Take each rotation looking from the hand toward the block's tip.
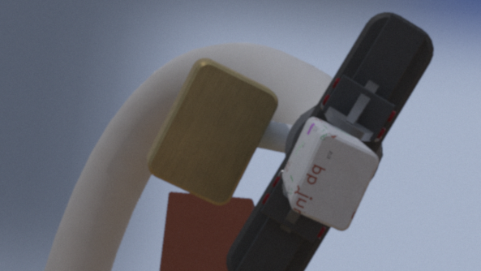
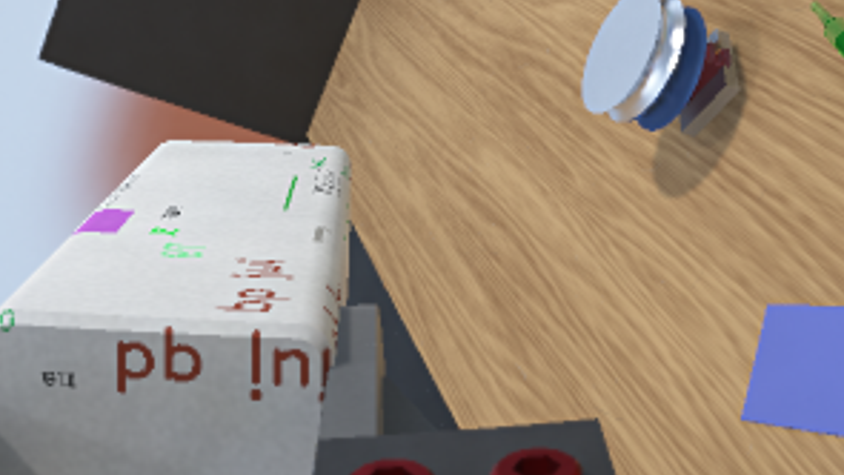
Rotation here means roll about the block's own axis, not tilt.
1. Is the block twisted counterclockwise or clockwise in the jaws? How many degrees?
Clockwise, 6°
